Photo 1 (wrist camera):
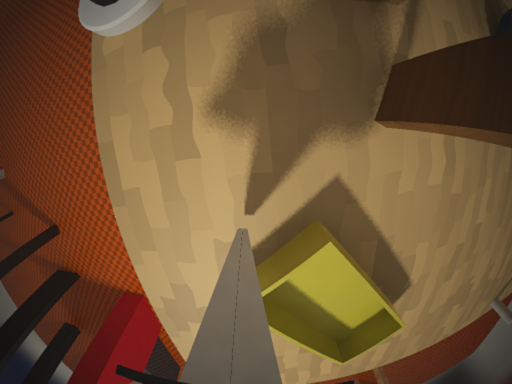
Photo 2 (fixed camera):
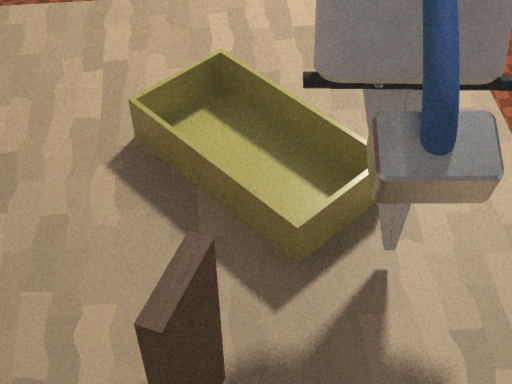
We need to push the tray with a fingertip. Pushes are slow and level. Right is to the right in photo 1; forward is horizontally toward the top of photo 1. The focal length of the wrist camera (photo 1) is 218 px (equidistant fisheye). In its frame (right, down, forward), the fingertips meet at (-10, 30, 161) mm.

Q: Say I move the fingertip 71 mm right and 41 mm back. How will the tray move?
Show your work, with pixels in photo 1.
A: The push goes from (242, 231) to (327, 272).
In photo 1, it goes mostly right.
The center of mass is at (333, 306).
The push's line passes above the center of mass.
Pushing right, above the center of mass, turns it clockwise.
Answer: It slides, and turns clockwise by about 10° (seen from above).

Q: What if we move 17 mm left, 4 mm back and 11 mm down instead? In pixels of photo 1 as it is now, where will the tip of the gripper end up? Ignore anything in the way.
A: (222, 228)

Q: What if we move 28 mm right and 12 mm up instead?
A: (281, 238)

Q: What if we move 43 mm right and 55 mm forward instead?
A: (304, 158)
